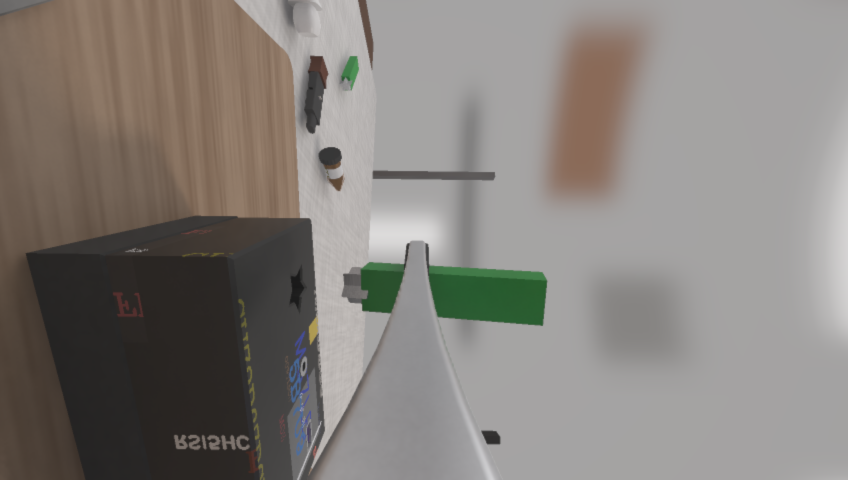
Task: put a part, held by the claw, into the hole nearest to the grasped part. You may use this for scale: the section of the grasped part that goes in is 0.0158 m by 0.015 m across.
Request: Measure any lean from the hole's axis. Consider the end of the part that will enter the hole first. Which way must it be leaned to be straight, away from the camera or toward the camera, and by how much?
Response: Toward the camera, 9°

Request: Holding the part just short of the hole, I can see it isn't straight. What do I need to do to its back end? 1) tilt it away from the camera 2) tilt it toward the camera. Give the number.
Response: 1

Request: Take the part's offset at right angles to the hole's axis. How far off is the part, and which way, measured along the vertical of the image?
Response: 2.2 mm toward the top

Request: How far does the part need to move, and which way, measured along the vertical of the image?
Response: 2.2 mm toward the bottom

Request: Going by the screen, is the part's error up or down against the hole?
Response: The error is up on the screen.

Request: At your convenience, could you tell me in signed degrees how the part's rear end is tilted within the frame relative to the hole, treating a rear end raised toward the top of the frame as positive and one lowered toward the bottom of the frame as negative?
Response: -3°

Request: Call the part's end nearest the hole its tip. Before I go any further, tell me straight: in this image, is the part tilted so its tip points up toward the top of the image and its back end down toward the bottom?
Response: Yes
